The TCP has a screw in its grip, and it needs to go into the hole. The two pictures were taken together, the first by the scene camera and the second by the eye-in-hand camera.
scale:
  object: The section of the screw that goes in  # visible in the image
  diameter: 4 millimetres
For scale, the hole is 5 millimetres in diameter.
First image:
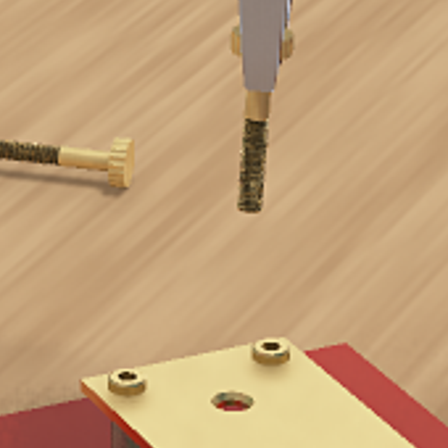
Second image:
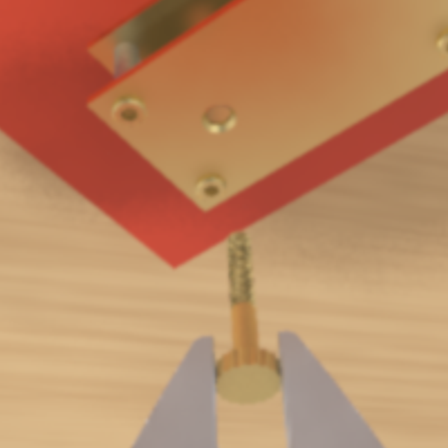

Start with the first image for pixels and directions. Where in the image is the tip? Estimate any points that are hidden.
(249, 209)
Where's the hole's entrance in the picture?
(232, 401)
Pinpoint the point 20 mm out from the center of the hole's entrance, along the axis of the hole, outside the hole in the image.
(236, 287)
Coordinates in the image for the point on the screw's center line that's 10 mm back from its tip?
(254, 148)
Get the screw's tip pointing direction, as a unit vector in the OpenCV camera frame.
[-0.08, 0.93, 0.36]
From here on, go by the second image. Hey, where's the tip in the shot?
(238, 239)
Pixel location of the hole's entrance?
(219, 119)
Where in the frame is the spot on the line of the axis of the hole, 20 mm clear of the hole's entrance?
(230, 190)
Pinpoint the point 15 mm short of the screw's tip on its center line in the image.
(243, 309)
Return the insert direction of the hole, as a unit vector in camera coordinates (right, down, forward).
[-0.14, -0.69, 0.71]
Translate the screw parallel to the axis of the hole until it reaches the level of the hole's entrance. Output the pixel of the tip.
(218, 112)
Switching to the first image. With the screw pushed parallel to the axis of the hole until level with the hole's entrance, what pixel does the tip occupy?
(242, 401)
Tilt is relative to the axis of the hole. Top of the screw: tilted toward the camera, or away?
Away
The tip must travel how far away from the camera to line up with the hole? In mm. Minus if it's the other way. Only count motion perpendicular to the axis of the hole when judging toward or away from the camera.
0
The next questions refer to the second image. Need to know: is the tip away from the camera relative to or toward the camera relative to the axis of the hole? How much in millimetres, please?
toward, 2 mm
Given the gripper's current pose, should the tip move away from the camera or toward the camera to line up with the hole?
away
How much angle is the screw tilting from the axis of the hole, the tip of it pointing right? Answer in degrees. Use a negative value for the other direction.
3.8
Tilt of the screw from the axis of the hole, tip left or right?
right
